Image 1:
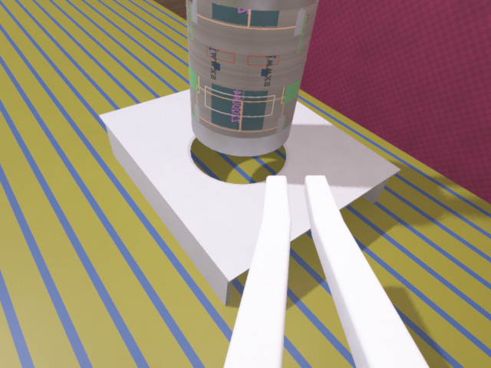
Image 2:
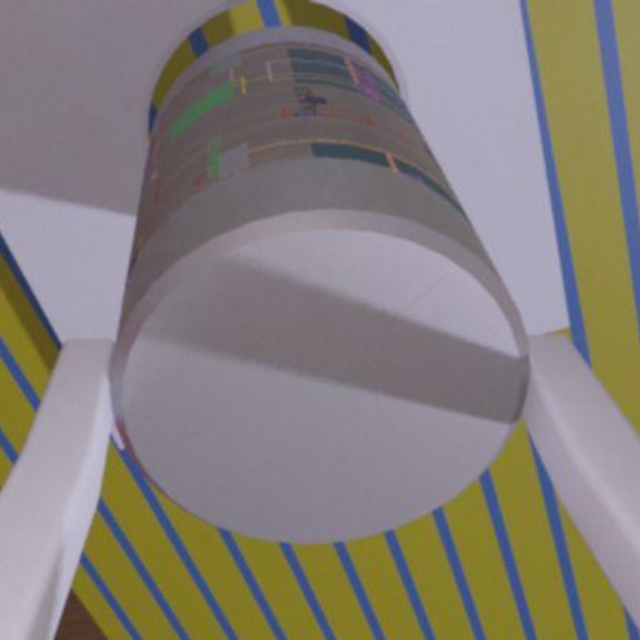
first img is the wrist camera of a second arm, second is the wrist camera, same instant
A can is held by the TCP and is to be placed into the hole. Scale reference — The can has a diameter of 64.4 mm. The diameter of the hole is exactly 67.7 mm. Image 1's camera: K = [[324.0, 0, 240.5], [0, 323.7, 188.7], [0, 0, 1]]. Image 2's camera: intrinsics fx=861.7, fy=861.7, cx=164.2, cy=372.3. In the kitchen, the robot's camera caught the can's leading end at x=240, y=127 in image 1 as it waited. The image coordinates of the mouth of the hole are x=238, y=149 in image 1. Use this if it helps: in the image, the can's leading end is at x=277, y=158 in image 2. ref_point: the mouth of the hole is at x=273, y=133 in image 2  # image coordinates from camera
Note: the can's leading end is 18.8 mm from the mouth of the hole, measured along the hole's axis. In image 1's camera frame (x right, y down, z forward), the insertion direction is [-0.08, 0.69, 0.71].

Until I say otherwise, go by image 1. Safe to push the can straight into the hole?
Yes. It's lined up and straight, so slide it straight in.
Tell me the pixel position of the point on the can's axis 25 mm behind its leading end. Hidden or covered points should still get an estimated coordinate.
x=243, y=93
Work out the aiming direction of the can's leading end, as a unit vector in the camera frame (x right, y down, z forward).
[-0.07, 0.70, 0.71]
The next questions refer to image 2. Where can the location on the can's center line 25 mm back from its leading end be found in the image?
x=284, y=200
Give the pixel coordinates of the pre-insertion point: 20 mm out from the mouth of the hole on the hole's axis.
x=277, y=161
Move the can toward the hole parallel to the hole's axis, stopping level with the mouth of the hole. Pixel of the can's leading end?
x=273, y=132
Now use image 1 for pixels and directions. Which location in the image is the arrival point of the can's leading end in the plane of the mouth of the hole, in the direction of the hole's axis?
x=238, y=149
